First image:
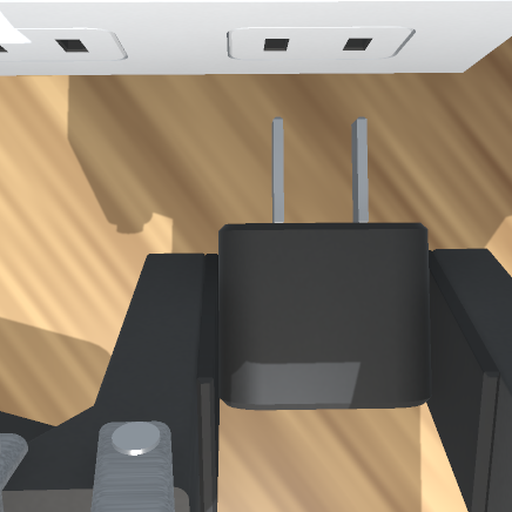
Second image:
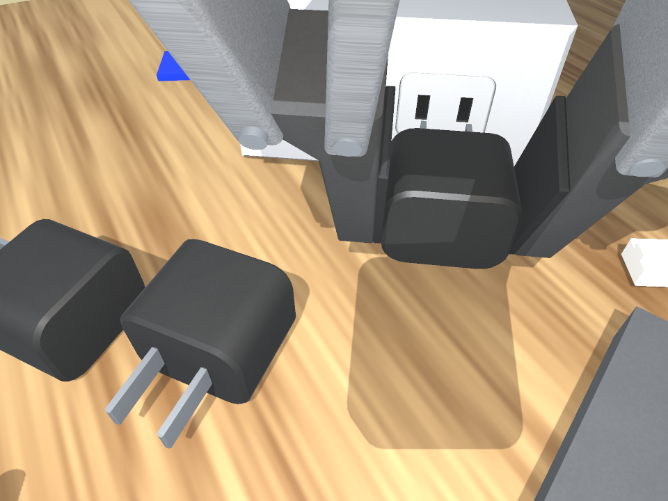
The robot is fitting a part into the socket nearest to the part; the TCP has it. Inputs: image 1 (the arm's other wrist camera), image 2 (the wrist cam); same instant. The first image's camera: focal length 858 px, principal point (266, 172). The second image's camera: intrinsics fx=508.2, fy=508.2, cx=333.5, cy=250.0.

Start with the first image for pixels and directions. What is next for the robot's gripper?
It's lined up and straight, so slide it straight in.
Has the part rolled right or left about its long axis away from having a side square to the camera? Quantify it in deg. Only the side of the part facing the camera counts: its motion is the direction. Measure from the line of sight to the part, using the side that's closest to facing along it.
right, 5.6 deg
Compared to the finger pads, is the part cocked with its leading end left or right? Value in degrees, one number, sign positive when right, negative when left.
0.4
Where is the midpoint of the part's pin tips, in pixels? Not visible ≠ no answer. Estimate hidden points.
(318, 119)
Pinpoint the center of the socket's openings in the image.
(316, 44)
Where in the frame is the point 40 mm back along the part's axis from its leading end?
(321, 381)
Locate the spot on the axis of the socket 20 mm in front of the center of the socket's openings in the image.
(319, 172)
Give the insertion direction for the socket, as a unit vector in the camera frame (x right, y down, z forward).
[-0.01, -1.00, 0.08]
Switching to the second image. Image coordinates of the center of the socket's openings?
(443, 108)
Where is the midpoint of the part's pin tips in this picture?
(444, 131)
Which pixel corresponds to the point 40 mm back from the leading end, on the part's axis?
(448, 229)
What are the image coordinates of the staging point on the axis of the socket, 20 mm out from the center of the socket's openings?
(445, 148)
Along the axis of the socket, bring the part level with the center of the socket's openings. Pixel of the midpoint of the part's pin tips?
(443, 108)
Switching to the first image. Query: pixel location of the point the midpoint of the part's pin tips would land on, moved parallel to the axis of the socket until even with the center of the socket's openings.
(316, 44)
